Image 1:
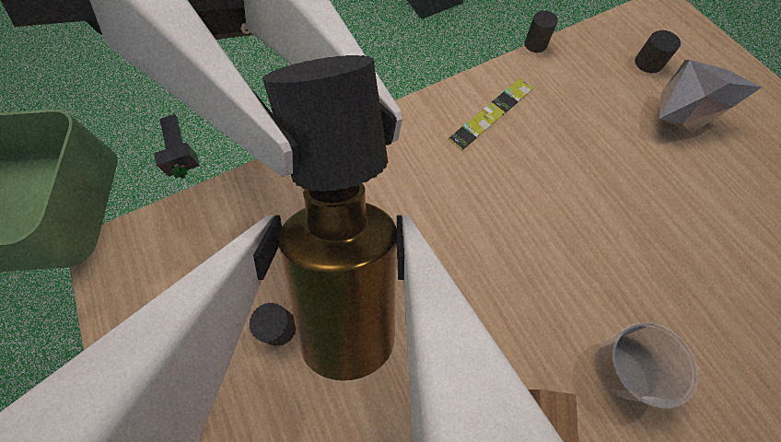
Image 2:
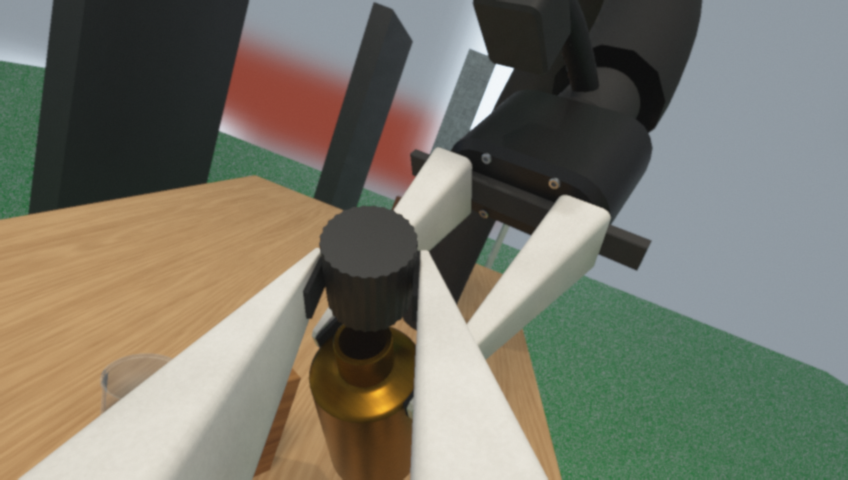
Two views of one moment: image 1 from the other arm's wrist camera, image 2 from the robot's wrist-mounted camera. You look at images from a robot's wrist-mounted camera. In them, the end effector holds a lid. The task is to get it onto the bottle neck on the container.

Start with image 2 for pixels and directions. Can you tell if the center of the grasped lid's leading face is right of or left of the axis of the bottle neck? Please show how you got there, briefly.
Leading end at [369, 294], bottle neck at [362, 338]
Gap along the axis ≈ 11.9 mm
Pushed straight on, it lands at [372, 318]
Its miss has a component of 11.5 px right
Scale that way ≈ 3.01 px/mm
Offset = 11.5 / 3.01 = 3.8 mm
Final answer: right
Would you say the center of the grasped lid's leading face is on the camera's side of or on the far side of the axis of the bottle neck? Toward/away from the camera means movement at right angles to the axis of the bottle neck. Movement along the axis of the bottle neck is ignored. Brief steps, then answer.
Image 2: leading end at [369, 294], bottle neck at [362, 338]
Image 1: leading end at [340, 167], bottle neck at [334, 189]
Let g be the gap along the axis, d the offset away from image 2's camera, and s the offset to the right in image 2
s ≈ 3.8 mm
In image 2 it looks 13.5 mm out along the axis: 0.6 g + 0.8 d - 0.02 s = 13.5
In image 1 it looks 5.8 mm out along the axis: 0.86 g - 0.39 d - 0.32 s = 5.8
Solving: g = 11.8 mm, d = 8.1 mm
Final answer: far side
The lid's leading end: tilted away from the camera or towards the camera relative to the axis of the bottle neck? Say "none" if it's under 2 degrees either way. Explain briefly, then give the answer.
If it were straight, the lid would be seen about 43° from end-on
It's seen about 35° from end-on
Its back end leans 43 - 35 = 8° towards the camera, so its leading end points away from the camera
Final answer: away
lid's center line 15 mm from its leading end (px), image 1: [328, 115]
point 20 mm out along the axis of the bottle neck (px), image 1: [328, 129]
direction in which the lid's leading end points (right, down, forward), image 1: [0.13, 0.83, 0.53]
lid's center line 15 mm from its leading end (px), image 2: [369, 265]
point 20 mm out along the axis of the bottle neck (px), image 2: [357, 297]
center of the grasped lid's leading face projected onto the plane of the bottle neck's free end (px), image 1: [342, 203]
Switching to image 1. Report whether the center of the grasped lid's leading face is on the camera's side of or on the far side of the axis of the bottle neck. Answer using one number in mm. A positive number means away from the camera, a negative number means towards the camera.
-8.6
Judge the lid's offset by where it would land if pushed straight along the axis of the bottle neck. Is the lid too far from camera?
No
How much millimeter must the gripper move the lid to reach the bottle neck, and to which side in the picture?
2.3 mm to the left
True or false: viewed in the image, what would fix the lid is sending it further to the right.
False
